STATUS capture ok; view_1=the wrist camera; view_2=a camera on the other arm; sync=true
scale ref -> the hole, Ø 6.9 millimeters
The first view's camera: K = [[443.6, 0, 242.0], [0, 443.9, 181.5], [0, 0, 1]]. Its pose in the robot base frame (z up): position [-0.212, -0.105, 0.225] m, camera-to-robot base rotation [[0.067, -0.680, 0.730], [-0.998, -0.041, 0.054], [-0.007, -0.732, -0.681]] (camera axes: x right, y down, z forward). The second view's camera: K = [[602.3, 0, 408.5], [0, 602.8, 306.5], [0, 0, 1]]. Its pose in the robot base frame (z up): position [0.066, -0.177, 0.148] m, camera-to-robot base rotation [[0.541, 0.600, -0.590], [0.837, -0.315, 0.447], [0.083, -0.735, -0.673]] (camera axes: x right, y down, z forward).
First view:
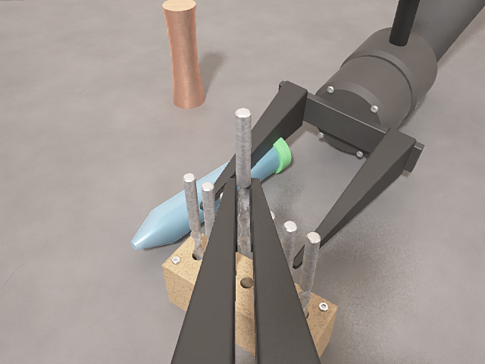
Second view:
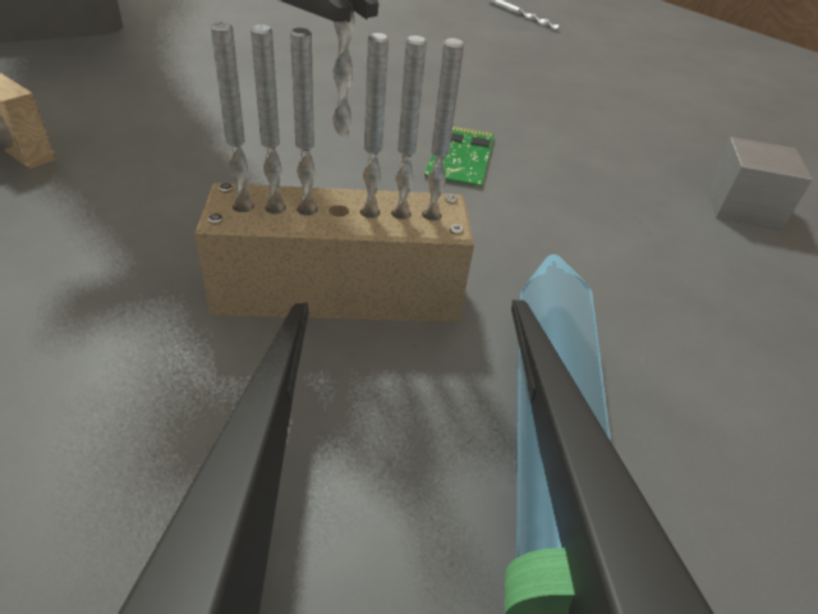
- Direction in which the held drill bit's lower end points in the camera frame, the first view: [0.01, 0.74, 0.67]
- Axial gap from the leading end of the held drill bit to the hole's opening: 26.9 mm
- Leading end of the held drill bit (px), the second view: (341, 133)
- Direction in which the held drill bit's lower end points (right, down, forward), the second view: [-0.09, 0.72, 0.68]
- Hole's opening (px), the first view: (246, 282)
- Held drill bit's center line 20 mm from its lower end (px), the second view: (343, 67)

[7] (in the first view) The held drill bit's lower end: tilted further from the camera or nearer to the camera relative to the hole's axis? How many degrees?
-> 1 degree nearer
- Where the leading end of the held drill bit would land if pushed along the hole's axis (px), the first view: (244, 284)
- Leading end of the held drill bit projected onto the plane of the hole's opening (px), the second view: (341, 208)
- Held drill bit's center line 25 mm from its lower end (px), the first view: (243, 212)
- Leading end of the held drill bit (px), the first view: (243, 250)
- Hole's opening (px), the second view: (338, 210)

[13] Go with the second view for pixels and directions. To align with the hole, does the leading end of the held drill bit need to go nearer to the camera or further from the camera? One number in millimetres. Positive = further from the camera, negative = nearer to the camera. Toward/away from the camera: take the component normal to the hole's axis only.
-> -1.5

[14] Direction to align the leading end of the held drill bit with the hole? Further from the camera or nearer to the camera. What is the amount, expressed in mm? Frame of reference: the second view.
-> 1.5 mm nearer
